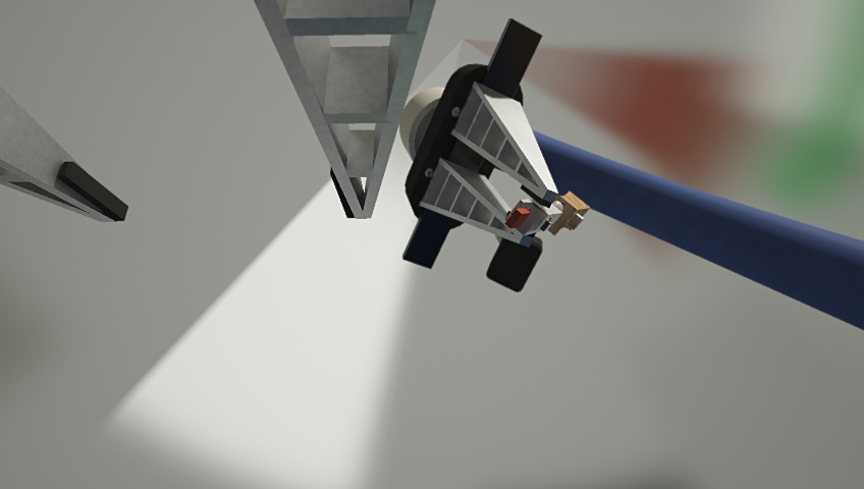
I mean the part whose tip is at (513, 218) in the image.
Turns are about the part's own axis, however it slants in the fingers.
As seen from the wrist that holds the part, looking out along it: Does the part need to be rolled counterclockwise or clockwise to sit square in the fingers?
clockwise
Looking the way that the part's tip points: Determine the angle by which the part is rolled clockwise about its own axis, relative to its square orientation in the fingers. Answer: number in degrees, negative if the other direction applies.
-11
